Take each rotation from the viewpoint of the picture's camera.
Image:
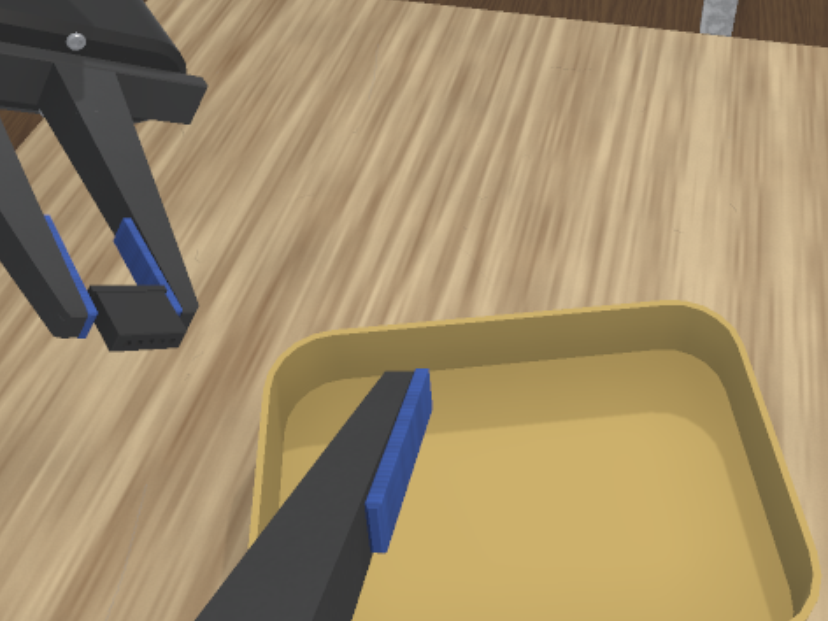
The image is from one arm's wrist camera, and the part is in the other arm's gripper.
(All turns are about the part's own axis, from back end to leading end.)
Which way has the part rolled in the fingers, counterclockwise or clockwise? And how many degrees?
clockwise, 1.5 deg
